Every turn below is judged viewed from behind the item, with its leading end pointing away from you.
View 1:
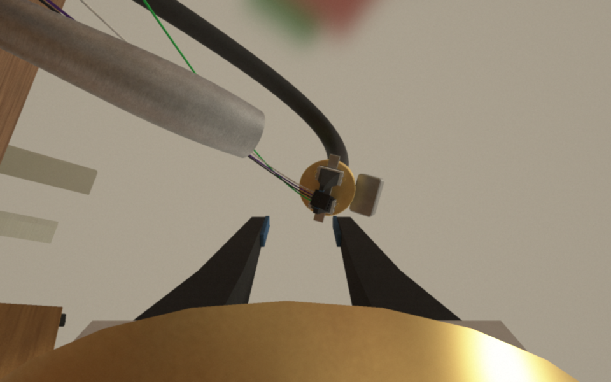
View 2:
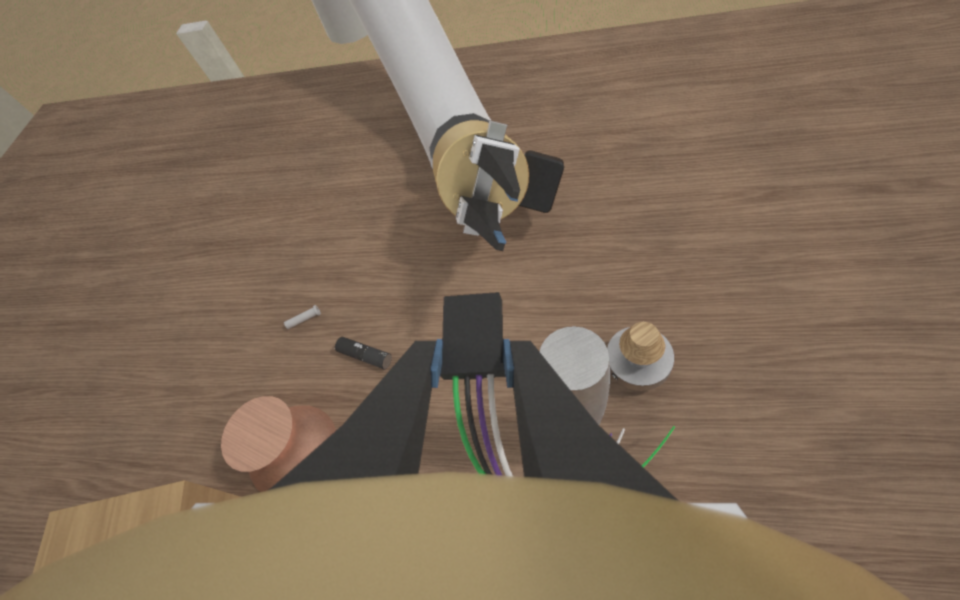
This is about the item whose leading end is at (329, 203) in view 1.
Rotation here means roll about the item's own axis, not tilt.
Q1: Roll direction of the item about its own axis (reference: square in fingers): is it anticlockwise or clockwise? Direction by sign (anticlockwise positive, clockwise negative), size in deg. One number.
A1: 11
